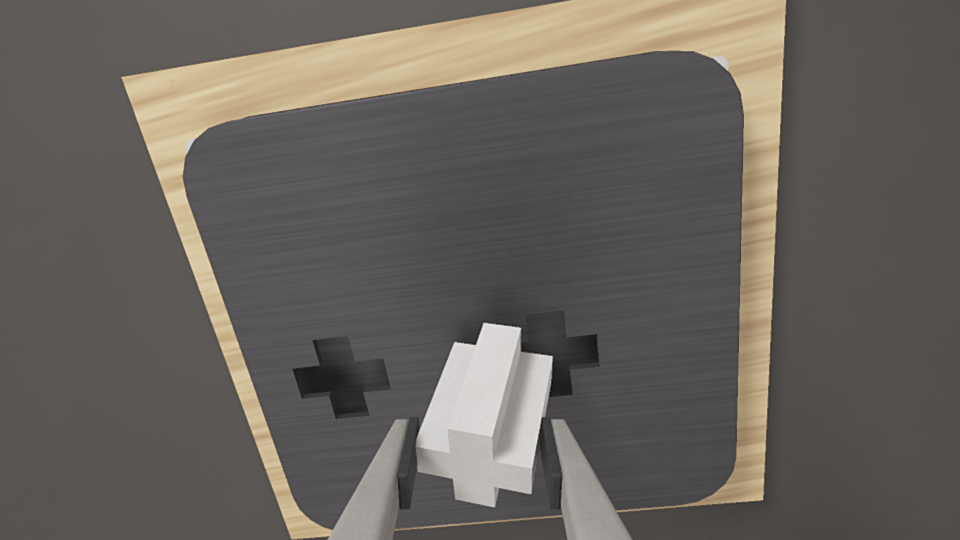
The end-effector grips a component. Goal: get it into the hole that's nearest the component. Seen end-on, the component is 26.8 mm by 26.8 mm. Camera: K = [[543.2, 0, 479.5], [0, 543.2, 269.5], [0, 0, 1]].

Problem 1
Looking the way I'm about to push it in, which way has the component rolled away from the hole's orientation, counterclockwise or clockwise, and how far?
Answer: Clockwise, 9°.
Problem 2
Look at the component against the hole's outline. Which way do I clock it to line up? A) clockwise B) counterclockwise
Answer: B
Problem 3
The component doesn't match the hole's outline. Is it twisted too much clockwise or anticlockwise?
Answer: clockwise
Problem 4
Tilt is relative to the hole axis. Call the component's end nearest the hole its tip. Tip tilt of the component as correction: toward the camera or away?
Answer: As correction, the tip should be tilted 14° away from the camera.
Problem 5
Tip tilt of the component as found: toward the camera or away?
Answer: As found, the tip is tilted 14° toward the camera.
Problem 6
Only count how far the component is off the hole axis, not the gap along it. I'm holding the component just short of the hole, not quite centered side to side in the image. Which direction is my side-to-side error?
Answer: Leftward.
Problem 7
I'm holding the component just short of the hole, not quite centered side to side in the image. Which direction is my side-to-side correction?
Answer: Rightward.
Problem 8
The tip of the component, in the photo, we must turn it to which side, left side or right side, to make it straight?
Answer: left
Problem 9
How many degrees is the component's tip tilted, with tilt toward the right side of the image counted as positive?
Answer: 13°
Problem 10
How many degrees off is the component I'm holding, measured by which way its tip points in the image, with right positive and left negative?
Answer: 13°
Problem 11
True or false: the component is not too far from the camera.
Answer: True
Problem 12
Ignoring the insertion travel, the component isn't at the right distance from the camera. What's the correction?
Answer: Move it farther from the camera.
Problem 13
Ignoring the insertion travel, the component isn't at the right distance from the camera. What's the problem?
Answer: It's too close to the camera.
